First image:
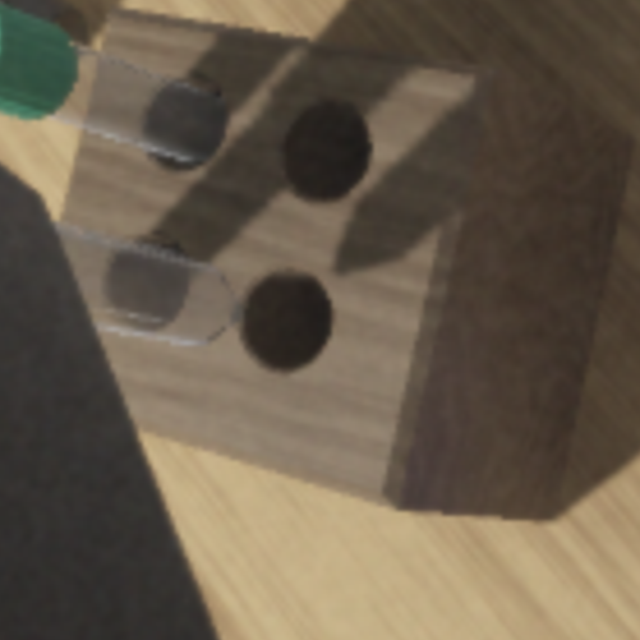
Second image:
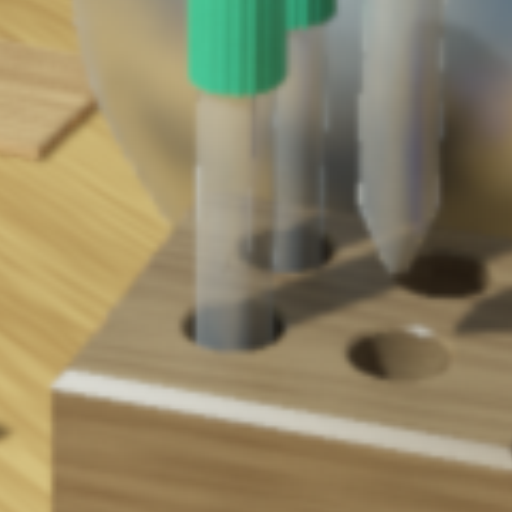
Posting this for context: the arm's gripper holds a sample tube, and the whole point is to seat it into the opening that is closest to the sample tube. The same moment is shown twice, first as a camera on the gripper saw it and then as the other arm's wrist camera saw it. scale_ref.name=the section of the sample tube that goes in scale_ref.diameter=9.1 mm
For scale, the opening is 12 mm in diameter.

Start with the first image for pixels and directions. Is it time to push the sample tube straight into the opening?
Yes. It's lined up and straight, so push it straight in.
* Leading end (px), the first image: [234, 312]
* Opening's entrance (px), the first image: [285, 318]
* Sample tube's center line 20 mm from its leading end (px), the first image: [139, 292]
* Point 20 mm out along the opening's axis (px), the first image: [197, 298]
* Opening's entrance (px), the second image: [400, 352]
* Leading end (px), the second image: [396, 268]
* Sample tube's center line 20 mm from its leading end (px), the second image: [401, 108]
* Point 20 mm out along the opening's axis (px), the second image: [404, 194]
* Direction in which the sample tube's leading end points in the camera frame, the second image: [-0.02, 0.97, 0.25]
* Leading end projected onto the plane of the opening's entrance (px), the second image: [394, 354]
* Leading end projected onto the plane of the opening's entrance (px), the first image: [280, 322]

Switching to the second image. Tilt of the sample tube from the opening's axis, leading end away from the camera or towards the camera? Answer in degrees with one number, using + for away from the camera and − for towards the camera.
0
